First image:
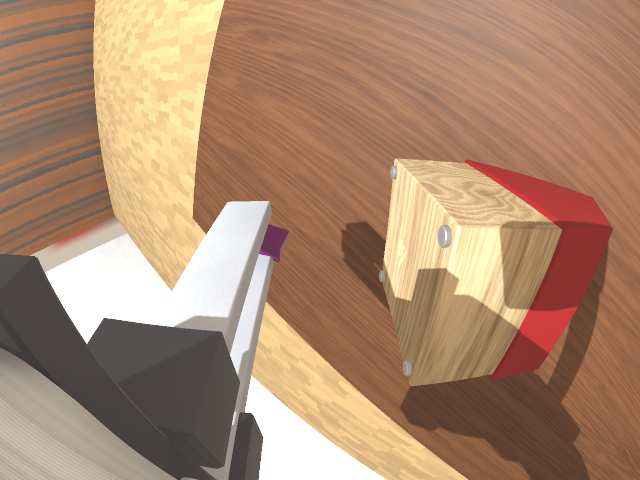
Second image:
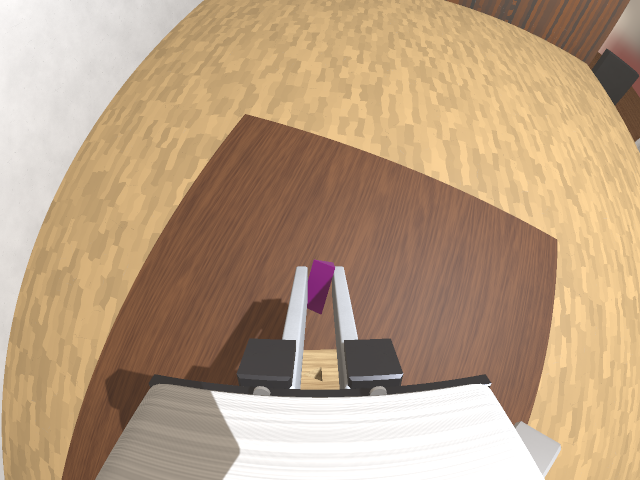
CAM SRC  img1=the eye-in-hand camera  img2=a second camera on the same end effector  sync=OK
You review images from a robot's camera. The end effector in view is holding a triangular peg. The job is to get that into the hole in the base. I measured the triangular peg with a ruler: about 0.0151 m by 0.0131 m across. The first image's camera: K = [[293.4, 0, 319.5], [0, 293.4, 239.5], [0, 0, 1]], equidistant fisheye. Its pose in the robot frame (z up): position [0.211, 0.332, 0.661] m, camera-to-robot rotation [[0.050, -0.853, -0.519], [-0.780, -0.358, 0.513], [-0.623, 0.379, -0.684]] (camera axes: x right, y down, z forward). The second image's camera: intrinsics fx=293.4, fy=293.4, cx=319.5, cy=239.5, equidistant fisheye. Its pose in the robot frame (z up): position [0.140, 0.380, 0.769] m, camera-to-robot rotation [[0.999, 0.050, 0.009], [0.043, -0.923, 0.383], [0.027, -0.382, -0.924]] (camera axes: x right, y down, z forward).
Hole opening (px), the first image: (401, 251)
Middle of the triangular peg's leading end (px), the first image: (283, 247)
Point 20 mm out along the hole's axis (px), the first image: (356, 252)
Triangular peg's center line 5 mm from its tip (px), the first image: (272, 243)
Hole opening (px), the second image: (315, 373)
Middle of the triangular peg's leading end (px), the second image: (314, 309)
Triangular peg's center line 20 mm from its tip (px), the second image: (322, 279)
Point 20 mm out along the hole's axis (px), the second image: (315, 352)
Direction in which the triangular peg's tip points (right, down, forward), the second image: [-0.26, 0.96, 0.11]
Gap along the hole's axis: 51.4 mm
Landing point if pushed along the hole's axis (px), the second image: (315, 370)
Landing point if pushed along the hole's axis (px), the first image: (399, 247)
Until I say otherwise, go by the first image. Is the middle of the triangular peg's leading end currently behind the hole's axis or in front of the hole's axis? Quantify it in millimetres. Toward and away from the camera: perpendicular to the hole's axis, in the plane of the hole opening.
3.7 mm behind
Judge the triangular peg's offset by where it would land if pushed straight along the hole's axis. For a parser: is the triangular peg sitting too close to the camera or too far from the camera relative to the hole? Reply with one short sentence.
It is too far from the camera.
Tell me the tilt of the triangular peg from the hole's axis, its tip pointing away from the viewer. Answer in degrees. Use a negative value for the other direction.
1
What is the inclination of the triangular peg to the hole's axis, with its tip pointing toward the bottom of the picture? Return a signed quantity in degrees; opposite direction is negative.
18
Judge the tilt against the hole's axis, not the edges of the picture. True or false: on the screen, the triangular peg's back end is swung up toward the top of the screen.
True
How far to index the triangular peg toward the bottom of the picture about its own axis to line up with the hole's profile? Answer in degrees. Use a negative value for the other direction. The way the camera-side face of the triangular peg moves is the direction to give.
-2
